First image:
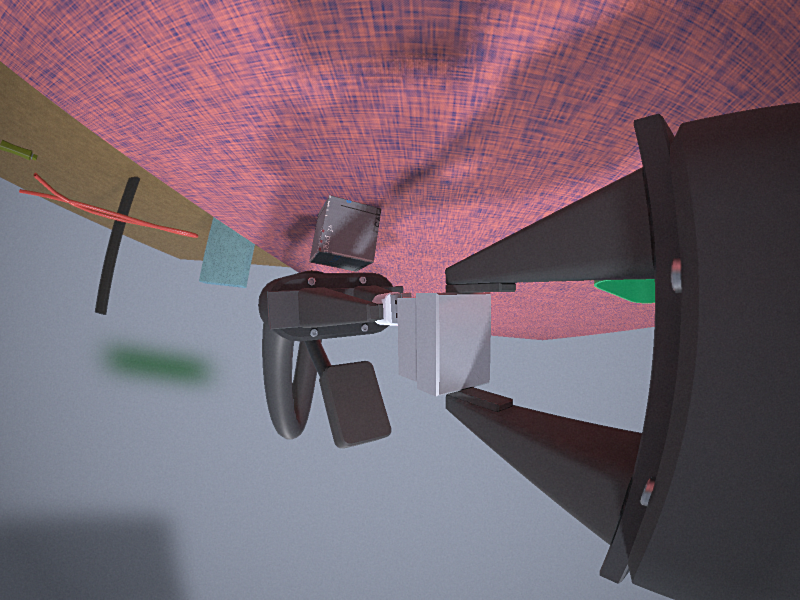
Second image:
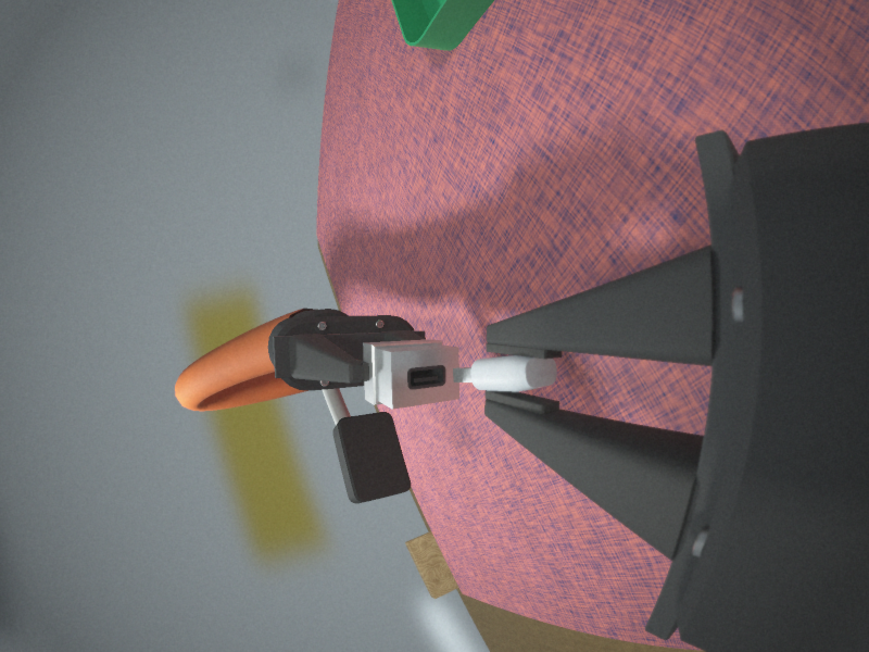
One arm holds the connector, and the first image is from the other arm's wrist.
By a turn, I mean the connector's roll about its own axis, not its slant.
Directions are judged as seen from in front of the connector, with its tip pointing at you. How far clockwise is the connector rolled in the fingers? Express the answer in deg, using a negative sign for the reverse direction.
0

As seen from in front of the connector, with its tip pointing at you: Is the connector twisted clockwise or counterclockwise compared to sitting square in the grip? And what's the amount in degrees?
0°
